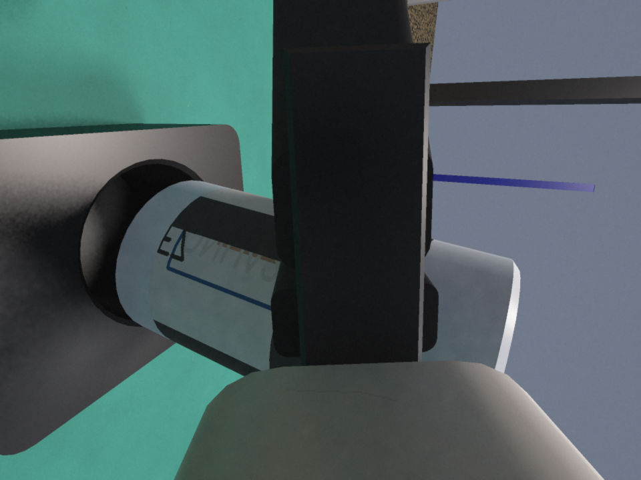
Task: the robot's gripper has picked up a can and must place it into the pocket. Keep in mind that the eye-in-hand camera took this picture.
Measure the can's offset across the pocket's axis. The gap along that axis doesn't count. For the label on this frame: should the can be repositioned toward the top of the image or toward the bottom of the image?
Top

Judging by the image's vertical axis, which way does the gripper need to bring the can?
Up

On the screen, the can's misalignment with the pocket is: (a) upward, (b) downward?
(b) downward

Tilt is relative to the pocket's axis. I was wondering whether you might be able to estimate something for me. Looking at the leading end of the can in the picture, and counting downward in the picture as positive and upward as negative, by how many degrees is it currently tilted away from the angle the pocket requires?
-6°

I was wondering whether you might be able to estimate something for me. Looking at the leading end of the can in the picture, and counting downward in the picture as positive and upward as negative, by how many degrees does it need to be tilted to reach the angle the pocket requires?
+6°

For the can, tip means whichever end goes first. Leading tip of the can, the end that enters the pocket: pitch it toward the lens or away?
Away

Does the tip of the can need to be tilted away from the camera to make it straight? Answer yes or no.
yes

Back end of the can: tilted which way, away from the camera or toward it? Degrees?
Away from the camera, 2°

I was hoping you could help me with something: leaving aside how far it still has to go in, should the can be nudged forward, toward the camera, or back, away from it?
back
